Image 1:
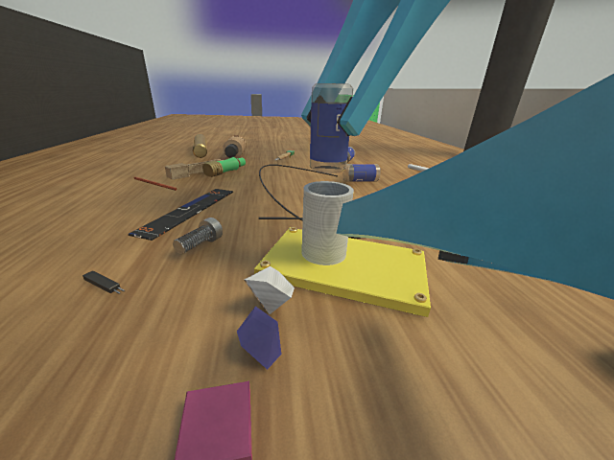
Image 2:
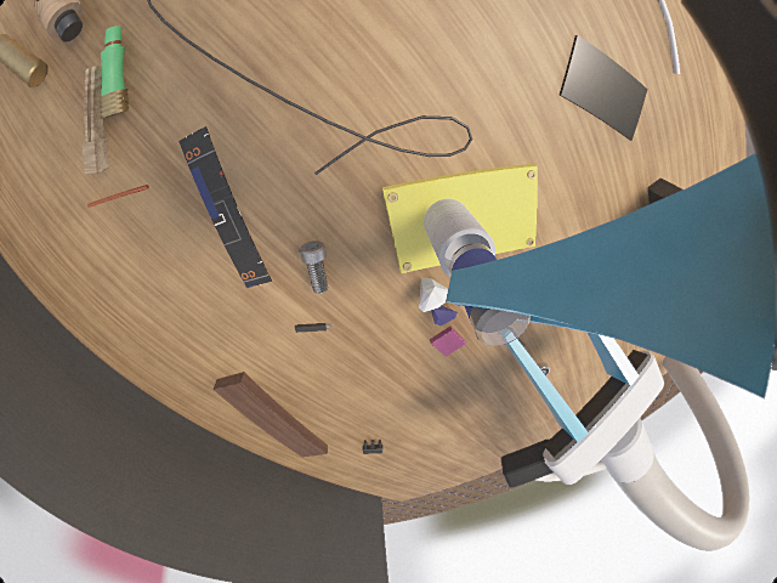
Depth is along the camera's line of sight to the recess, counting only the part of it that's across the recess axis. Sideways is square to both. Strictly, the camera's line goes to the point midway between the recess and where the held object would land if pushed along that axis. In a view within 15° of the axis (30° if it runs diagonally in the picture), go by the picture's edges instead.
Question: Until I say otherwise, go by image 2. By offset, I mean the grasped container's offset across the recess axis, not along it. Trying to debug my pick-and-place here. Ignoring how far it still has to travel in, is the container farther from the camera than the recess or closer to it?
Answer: Closer
